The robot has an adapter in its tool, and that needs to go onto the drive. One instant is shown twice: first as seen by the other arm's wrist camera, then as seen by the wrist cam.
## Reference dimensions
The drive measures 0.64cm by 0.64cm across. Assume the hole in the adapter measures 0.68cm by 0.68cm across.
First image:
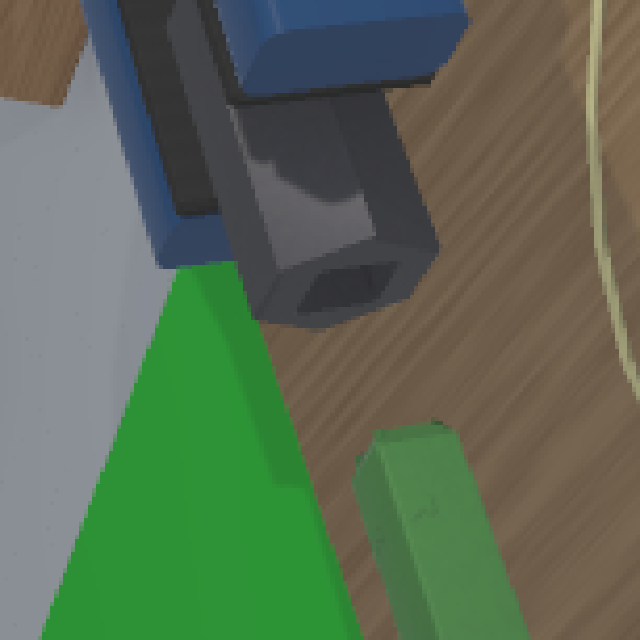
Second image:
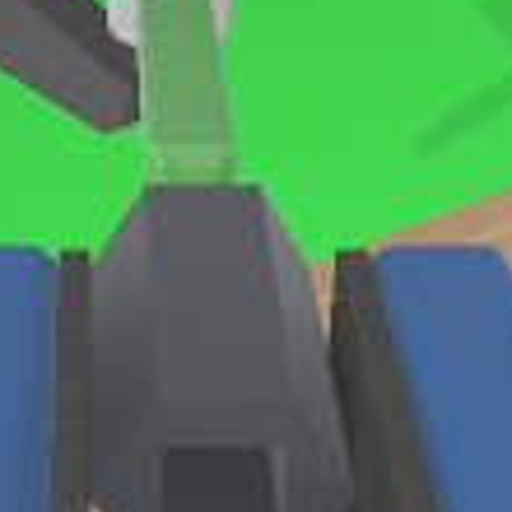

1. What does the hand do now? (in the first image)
It's lined up and straight, so slide it straight on.
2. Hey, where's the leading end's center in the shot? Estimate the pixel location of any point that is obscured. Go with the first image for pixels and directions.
[347, 287]
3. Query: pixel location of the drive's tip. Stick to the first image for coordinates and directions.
[397, 437]
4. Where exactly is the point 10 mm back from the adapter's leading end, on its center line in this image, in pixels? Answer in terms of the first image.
[304, 158]
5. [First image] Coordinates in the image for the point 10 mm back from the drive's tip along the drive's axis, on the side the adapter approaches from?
[350, 294]
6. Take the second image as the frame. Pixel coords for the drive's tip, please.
[191, 192]
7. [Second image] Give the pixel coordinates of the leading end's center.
[199, 266]
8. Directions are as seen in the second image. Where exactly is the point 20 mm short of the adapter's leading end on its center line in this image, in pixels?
[217, 448]
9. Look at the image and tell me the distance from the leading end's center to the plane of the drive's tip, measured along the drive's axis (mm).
10.5 mm
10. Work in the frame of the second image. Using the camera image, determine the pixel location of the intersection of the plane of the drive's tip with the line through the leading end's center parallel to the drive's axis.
[191, 192]
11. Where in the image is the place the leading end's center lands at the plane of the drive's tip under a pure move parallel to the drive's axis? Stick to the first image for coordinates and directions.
[397, 437]
